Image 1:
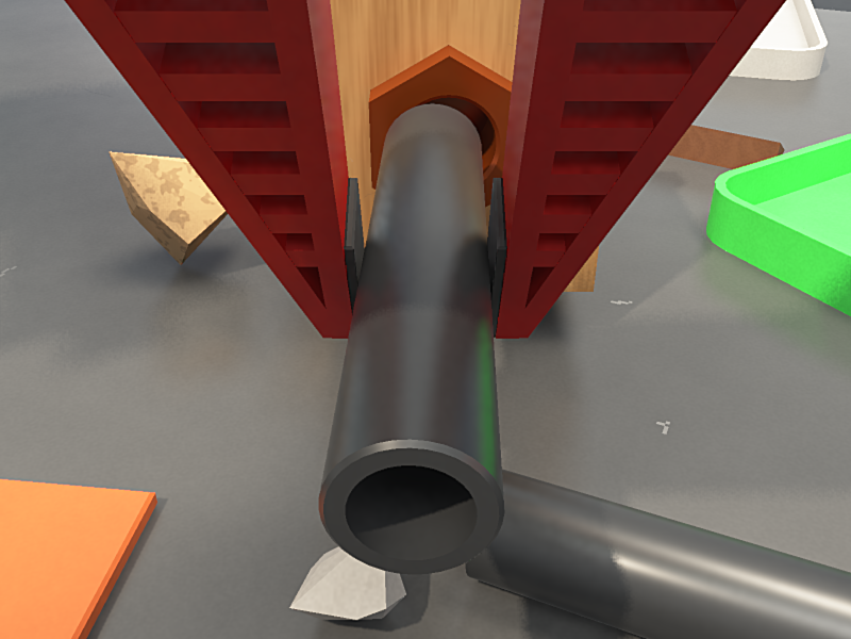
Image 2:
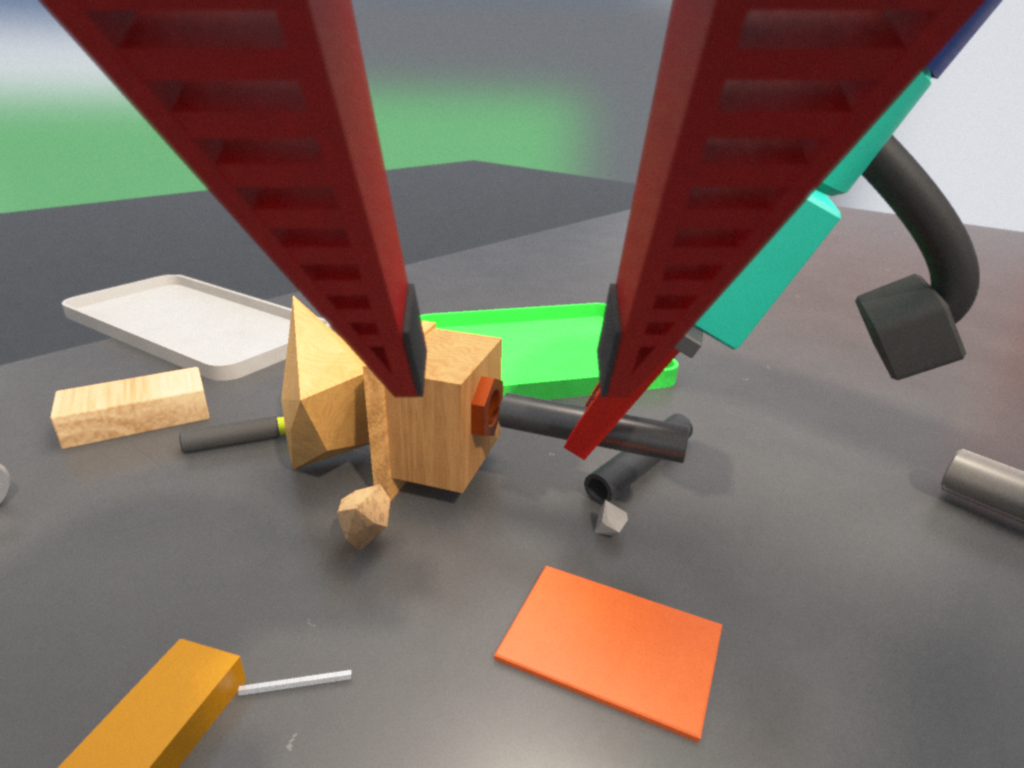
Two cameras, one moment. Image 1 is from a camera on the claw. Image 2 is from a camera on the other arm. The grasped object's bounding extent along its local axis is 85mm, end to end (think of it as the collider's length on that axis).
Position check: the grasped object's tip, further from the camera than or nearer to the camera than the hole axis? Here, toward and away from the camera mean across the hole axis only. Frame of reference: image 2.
Nearer

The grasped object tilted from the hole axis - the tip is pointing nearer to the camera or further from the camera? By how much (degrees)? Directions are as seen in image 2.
Further, 1°

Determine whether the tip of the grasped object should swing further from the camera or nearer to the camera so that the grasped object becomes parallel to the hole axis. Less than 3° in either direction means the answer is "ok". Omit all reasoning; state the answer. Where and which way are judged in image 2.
ok

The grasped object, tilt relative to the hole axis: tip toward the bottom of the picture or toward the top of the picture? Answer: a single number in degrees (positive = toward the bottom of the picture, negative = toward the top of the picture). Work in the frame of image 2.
-1
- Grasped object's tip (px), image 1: (432, 151)
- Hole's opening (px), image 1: (448, 146)
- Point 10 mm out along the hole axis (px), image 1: (449, 168)
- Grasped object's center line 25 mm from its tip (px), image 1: (428, 216)
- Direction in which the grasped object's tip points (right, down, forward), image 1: [0.03, -0.54, 0.84]
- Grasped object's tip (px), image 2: (504, 409)
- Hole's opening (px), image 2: (494, 407)
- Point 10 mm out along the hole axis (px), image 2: (513, 411)
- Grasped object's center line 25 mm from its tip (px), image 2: (555, 419)
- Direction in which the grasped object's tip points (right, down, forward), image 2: [-0.94, -0.17, 0.29]
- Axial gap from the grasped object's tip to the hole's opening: 6.4 mm
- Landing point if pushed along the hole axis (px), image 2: (492, 407)
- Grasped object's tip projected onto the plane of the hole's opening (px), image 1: (432, 137)

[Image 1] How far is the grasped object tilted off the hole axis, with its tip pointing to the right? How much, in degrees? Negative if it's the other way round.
2
